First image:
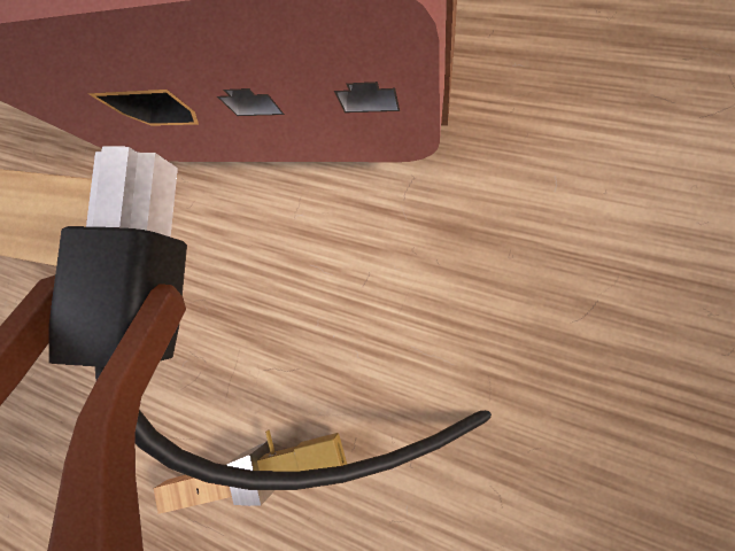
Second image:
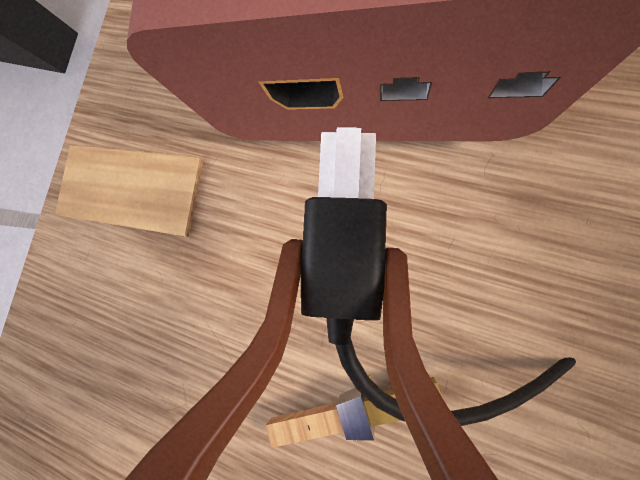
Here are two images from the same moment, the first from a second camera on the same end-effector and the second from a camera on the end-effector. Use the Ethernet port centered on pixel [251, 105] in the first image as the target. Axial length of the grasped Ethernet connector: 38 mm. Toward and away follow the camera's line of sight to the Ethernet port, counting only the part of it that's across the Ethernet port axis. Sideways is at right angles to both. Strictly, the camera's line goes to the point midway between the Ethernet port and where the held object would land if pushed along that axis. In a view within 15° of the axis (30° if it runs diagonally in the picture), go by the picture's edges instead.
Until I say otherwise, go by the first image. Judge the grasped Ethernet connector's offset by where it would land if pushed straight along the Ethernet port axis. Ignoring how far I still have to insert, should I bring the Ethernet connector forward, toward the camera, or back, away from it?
I should bring it back.
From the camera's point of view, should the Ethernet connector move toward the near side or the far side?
Toward the far side.
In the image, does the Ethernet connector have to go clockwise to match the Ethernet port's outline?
No.
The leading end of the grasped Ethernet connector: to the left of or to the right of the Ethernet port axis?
Left
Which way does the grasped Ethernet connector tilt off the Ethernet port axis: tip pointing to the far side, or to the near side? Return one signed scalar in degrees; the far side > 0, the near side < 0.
2
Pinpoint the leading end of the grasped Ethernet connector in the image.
(138, 159)
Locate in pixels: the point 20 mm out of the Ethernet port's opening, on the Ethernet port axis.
(241, 187)
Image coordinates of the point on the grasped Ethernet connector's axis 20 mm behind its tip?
(127, 260)
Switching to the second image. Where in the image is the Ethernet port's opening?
(404, 92)
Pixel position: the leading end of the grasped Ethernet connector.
(348, 138)
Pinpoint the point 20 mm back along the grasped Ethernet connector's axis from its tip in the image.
(344, 227)
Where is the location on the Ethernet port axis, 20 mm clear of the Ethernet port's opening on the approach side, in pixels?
(399, 163)
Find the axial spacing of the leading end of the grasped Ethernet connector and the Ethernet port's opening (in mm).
20
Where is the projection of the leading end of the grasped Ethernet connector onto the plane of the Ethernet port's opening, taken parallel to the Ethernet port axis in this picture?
(355, 52)
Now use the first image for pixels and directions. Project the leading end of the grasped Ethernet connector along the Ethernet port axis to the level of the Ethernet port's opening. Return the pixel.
(153, 59)
